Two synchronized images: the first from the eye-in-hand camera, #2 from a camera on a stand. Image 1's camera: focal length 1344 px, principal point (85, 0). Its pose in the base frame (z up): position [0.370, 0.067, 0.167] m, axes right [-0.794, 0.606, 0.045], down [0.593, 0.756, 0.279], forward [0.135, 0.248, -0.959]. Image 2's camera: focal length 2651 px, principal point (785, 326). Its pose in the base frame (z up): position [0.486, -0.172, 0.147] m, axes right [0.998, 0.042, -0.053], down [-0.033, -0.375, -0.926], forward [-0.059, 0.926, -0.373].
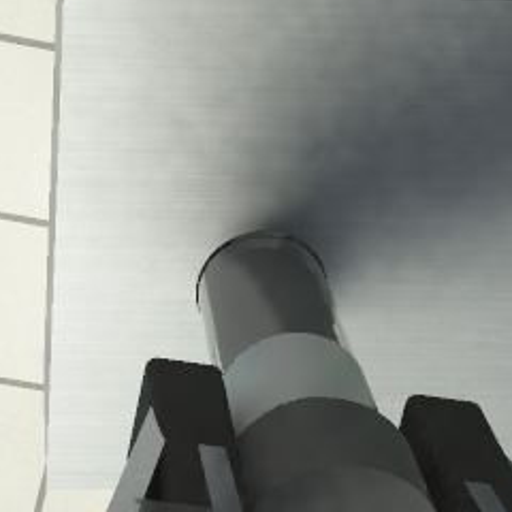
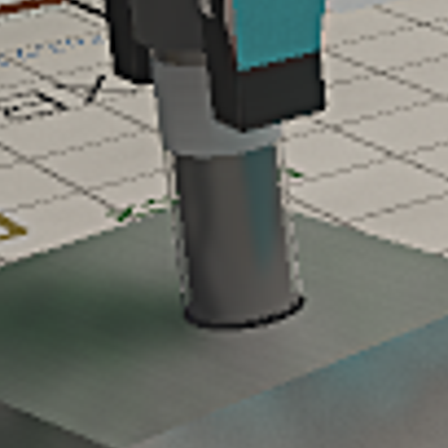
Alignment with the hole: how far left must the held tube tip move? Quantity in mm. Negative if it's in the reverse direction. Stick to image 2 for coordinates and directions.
-0.1
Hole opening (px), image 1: (261, 290)
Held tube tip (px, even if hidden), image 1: (261, 290)
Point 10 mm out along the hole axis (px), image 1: (276, 334)
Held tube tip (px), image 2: (243, 305)
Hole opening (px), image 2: (244, 307)
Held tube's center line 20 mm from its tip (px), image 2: (225, 158)
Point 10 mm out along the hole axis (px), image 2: (234, 234)
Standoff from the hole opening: 0.4 mm
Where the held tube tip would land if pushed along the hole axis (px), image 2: (243, 308)
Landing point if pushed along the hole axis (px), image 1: (260, 288)
